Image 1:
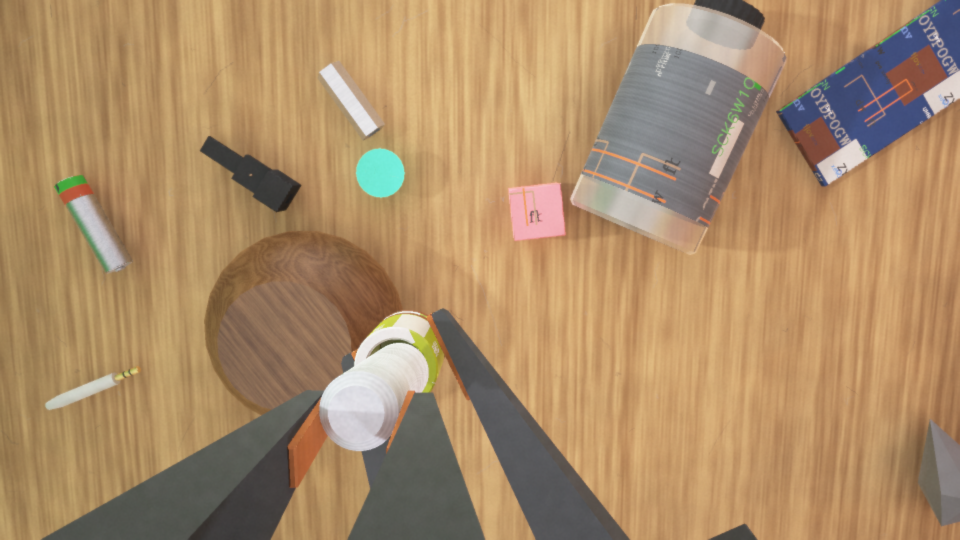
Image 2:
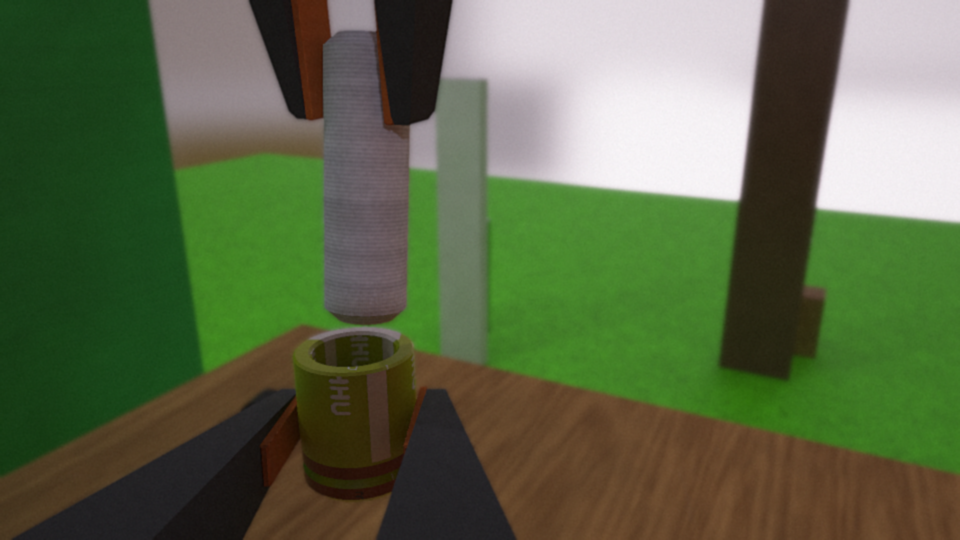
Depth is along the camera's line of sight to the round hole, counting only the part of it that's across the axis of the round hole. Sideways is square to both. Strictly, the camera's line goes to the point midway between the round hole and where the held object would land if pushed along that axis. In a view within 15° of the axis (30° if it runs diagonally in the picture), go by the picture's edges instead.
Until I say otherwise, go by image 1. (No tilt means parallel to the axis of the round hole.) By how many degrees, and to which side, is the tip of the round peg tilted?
3.7° to the right
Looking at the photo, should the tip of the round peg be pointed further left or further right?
It should be pointed further left.
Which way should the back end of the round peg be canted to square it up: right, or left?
It should be canted right.
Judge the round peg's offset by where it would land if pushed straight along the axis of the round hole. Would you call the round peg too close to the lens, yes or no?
Yes
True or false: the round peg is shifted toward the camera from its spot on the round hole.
True
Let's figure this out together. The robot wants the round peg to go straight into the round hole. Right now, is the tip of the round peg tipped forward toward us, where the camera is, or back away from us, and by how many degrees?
Back away from us, 5.4 degrees.
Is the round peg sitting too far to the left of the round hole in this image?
No
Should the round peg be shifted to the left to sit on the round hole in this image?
Yes
